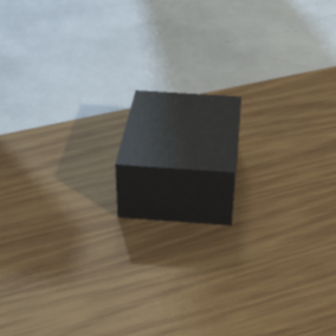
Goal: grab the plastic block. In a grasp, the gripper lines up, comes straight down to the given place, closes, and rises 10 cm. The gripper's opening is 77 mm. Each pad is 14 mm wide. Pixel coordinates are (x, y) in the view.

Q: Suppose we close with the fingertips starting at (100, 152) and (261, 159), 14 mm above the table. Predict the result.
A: It's held firmly, and lifts cleanly.
